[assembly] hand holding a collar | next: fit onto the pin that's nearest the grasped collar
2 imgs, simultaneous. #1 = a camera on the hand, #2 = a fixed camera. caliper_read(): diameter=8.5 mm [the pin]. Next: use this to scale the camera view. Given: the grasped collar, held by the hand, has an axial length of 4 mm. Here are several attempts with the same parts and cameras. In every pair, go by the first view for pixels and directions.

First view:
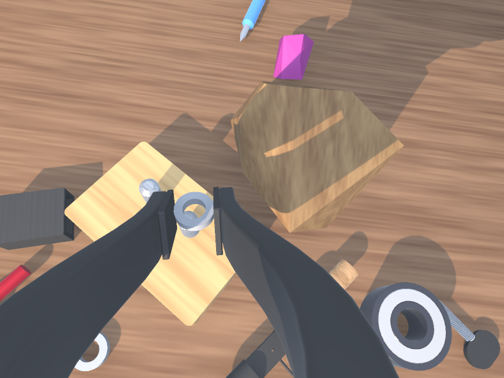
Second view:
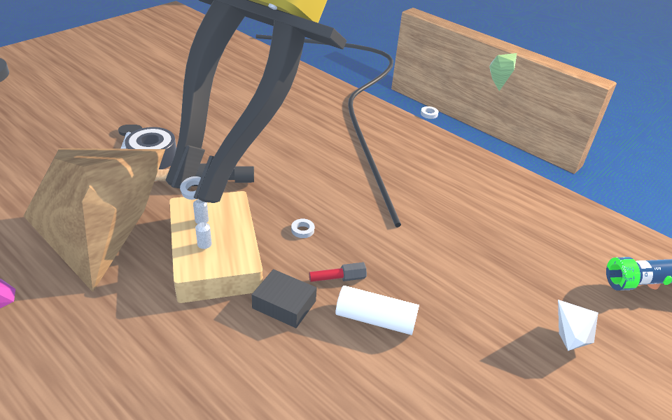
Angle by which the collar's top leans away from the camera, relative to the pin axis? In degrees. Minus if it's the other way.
12
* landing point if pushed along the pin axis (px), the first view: [196, 218]

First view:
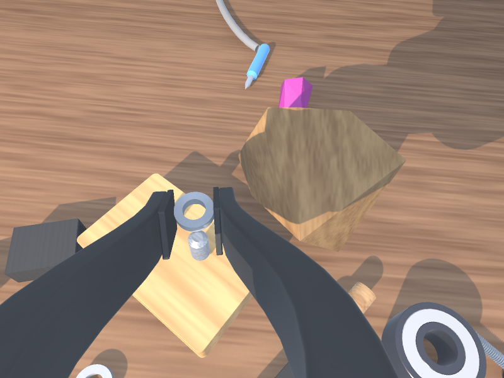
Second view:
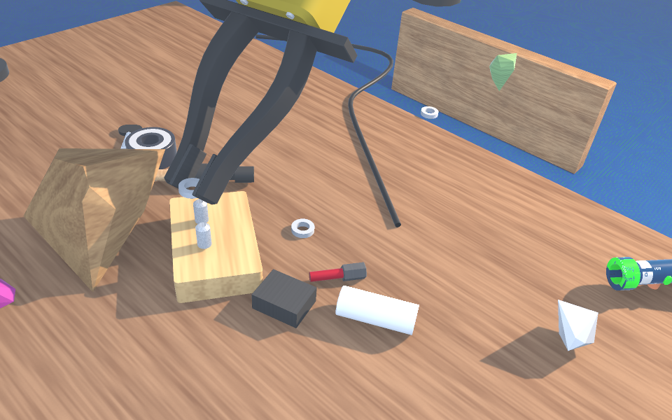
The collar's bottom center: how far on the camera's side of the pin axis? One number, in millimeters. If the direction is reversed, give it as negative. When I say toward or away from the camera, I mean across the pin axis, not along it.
-4.9
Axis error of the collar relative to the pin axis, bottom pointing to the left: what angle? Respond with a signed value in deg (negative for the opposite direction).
-2
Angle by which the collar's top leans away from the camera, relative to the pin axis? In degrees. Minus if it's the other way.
-2
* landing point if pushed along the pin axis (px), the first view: [197, 226]

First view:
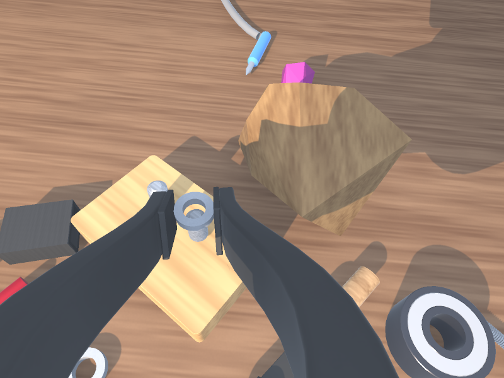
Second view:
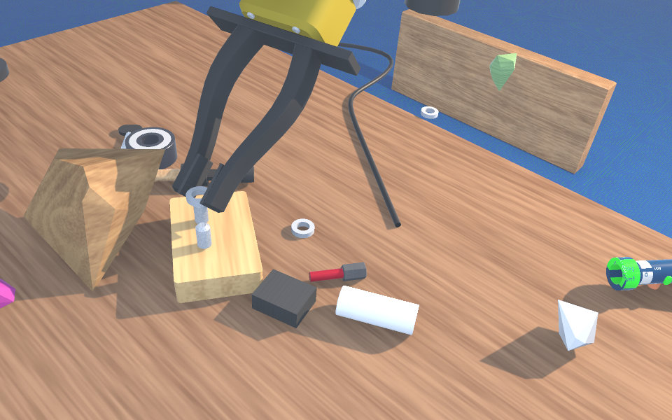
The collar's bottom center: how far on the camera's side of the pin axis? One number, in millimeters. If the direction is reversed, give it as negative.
0.0
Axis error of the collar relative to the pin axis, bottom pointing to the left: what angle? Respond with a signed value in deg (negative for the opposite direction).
0
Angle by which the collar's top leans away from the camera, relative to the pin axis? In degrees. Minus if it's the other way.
0
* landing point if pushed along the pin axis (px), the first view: [195, 215]

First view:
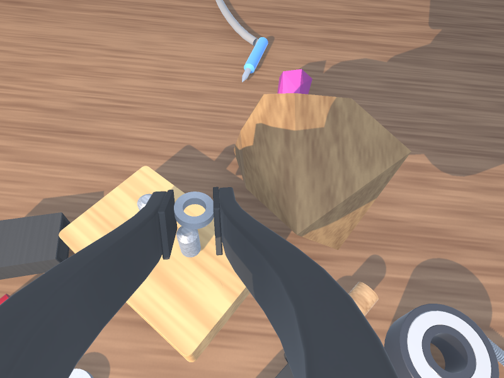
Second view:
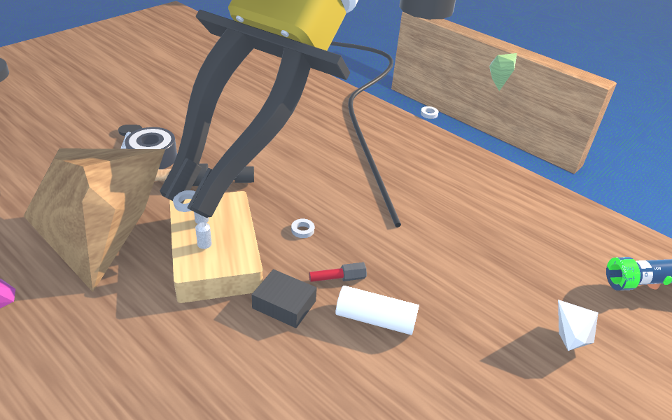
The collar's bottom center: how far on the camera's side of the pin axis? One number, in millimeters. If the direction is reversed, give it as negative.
-6.6
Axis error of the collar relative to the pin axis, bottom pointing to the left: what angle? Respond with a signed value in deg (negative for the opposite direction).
5
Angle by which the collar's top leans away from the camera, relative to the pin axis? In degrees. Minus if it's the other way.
5
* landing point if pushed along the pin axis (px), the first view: [194, 214]

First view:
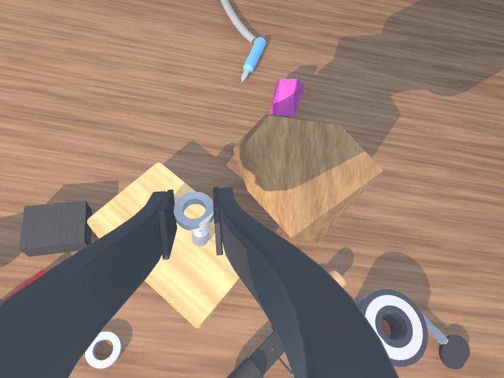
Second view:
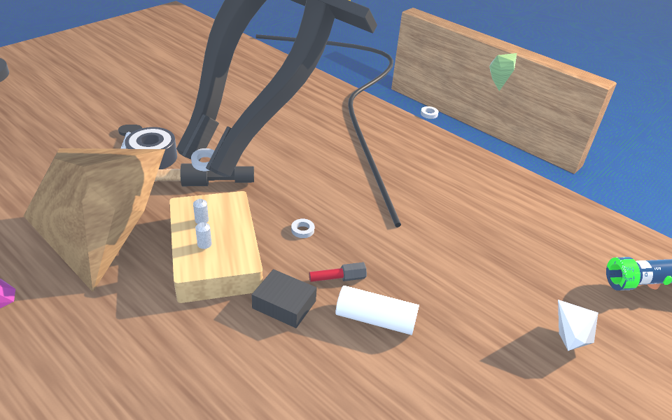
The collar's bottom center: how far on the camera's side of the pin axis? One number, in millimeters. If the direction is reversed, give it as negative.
5.2
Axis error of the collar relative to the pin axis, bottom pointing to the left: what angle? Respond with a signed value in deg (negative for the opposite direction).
-5
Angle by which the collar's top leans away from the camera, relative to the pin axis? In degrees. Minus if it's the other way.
6
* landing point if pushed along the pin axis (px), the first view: [194, 237]
